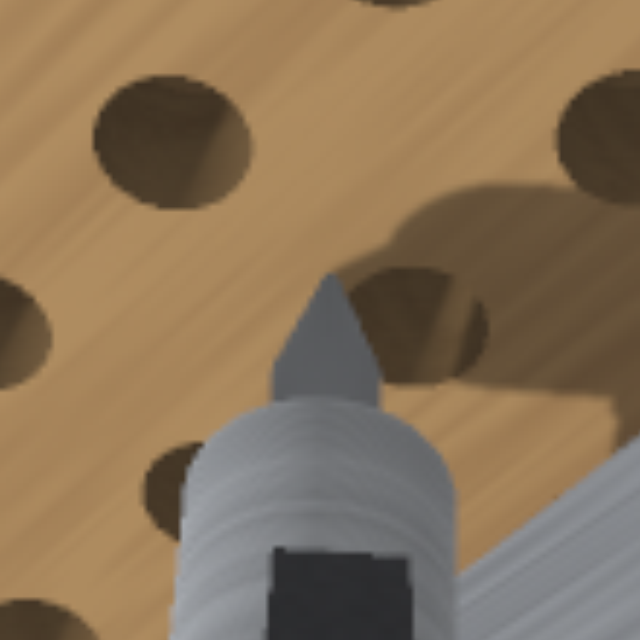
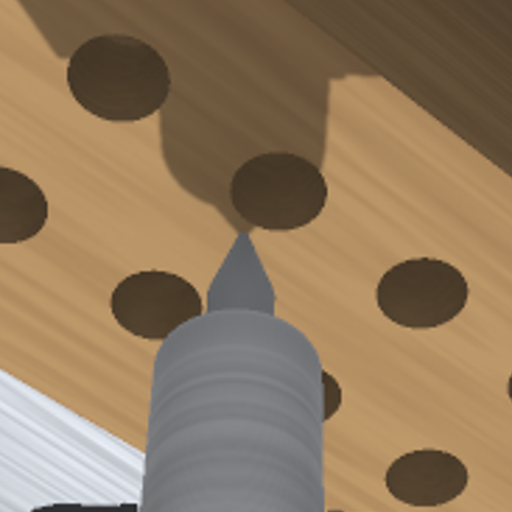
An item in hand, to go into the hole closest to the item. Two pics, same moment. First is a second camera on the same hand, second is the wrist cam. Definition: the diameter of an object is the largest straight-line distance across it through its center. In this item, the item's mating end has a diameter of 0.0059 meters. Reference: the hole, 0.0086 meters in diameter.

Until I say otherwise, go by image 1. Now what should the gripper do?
Shift the item 4.8 mm right and 3.0 mm farther from the camera. Then slide it straight in.
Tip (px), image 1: (330, 279)
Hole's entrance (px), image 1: (412, 328)
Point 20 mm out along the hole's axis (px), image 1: (400, 562)
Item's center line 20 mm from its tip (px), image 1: (320, 516)
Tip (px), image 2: (243, 235)
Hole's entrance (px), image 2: (278, 192)
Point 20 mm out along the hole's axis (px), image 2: (274, 343)
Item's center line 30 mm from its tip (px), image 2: (234, 467)
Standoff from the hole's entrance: 0.2 mm
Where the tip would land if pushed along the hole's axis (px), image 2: (243, 234)
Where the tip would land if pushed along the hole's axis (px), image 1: (330, 278)
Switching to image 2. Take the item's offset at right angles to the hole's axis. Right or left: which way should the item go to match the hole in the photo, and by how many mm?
Right, 3.0 mm
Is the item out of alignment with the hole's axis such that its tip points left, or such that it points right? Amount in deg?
0°
